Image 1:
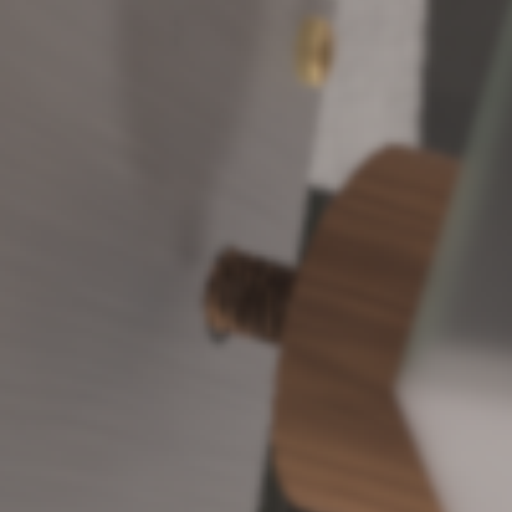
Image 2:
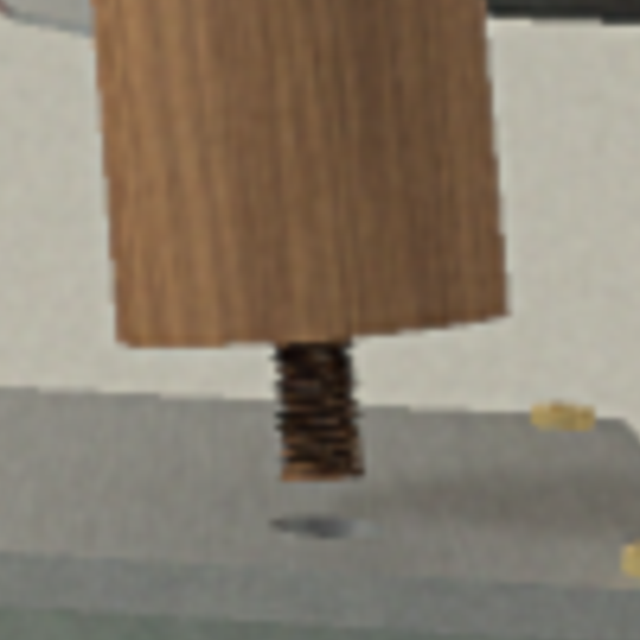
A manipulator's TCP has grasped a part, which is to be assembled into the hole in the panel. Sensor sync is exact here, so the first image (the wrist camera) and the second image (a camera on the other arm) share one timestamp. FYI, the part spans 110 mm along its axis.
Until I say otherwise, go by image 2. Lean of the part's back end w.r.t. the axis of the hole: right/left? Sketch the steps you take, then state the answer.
Tip at x=323, y=477
30 mm back along its center line: x=288, y=37
If it were straight, that would be at x=347, y=36
The difference has a component of 59.4 px left
At about 15.29 px/mm, that's 59.4 / 15.29 = 3.9 mm
Its back end leans asin(3.9 / 30) = 7° that way, so its tip points right
=> Left

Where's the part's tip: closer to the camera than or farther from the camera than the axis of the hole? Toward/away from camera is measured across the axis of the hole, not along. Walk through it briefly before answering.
Image 2: tip at x=323, y=477, hole at x=327, y=527
Image 1: tip at x=222, y=287, hole at x=224, y=293
Let g be the gap along the axis, d the offset away from image 2's camera, and s the offset to the right in image 2
s ≈ -0.5 mm
In image 2 it looks 3.4 mm out along the axis: 0.98 g + 0.18 d = 3.4
In image 1 it looks -0.2 mm out along the axis: 0.94 g - 0.34 d + 0.04 s = -0.2
Solving: g = 2.2 mm, d = 6.7 mm
=> Farther

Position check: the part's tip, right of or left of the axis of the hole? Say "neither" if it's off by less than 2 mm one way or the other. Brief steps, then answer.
Tip at x=323, y=477, hole at x=327, y=527
Gap along the axis ≈ 2.2 mm
Pushed straight in, it lands at x=321, y=508
Its miss has a component of 7.3 px left
Scale that way ≈ 15.33 px/mm
Offset = 7.3 / 15.33 = 0.5 mm
=> neither
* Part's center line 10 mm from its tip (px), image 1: x=355, y=328
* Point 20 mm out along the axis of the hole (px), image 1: x=493, y=339
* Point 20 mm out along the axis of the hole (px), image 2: x=344, y=226
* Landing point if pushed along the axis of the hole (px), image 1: x=191, y=282
